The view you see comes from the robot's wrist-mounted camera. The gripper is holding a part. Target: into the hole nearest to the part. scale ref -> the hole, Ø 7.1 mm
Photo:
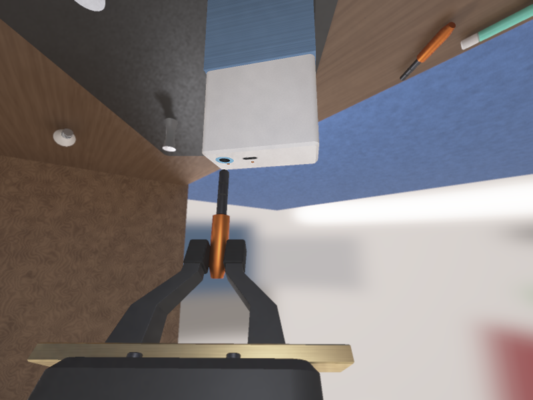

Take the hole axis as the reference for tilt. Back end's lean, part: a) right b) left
b
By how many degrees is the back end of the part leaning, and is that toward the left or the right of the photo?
2°, toward the left.
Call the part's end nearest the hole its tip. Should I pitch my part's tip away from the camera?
No.
